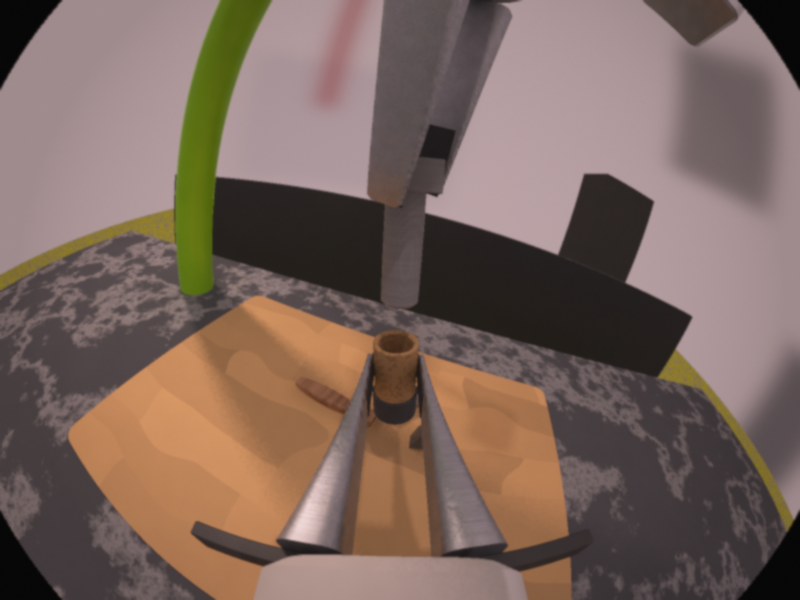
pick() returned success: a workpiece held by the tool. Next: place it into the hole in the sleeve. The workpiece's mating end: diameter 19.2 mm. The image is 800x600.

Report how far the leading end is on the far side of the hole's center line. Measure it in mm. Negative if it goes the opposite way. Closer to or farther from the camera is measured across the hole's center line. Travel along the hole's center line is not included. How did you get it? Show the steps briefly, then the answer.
Leading end at [399, 302], hole at [395, 341]
Gap along the axis ≈ 23.0 mm
Pushed straight in, it lands at [398, 339]
Its miss has a component of 2.3 px farther from the camera
Scale that way ≈ 1.01 px/mm
Offset = 2.3 / 1.01 = 2.3 mm
=> 2.3

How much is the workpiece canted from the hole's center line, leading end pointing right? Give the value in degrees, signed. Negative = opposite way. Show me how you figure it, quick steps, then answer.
Leading end at [399, 302]
50 mm back along its center line: [405, 205]
If it were straight, that would be at [401, 205]
The difference has a component of 3.7 px right
At about 2.15 px/mm, that's 3.7 / 2.15 = 1.7 mm
Its rear end leans asin(1.7 / 50) = 2° that way, so its leading end points left
=> -2

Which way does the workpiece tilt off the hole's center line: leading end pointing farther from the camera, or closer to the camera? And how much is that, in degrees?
4 degrees closer
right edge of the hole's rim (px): [413, 342]
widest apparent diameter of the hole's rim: 35 px
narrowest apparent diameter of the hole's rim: 20 px
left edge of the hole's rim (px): [378, 341]
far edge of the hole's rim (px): [396, 332]
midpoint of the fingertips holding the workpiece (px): [407, 196]
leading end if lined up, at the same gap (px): [396, 304]
